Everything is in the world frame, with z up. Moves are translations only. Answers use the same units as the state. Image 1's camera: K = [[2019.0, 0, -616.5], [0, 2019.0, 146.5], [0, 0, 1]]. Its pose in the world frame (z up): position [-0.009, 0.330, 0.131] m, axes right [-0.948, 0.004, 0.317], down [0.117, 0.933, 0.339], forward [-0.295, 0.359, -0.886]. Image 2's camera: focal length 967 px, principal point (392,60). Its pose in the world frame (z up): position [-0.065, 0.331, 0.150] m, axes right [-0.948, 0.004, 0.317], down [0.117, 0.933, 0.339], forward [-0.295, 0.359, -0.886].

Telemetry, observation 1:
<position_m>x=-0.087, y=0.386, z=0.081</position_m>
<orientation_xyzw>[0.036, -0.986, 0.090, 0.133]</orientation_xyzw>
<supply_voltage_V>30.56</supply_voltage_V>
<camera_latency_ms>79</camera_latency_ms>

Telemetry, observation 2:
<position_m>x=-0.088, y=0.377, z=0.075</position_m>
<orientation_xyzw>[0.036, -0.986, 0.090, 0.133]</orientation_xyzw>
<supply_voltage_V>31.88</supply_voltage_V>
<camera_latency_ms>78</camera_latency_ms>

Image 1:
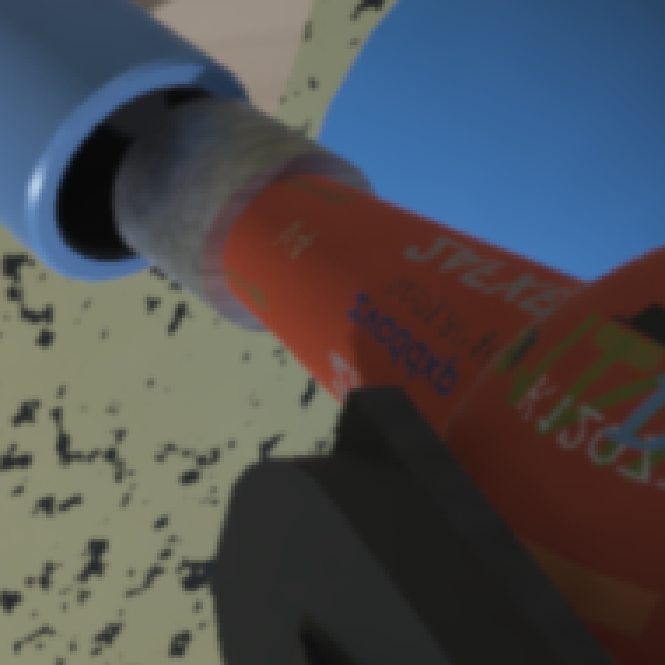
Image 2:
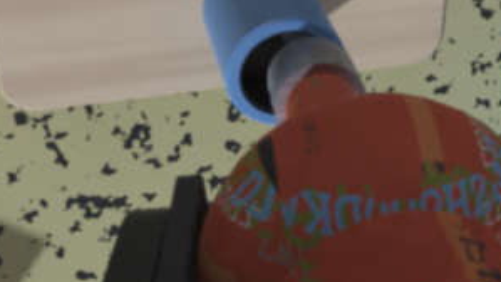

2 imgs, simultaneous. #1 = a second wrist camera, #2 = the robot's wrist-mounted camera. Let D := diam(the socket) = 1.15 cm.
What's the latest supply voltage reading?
31.88 V
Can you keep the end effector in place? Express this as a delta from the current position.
x=0.000, y=0.000, z=0.000
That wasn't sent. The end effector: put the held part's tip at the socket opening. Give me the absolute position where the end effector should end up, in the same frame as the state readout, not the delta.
x=-0.085, y=0.377, z=0.074
